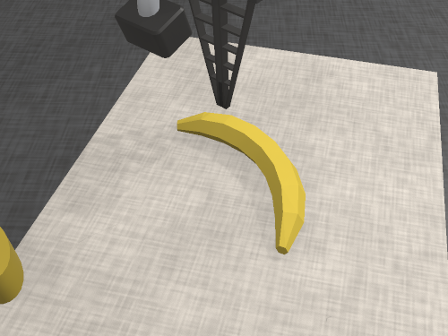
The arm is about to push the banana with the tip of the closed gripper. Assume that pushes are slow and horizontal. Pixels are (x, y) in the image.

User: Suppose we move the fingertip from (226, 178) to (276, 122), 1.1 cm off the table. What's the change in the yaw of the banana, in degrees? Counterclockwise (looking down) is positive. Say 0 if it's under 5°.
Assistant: -18
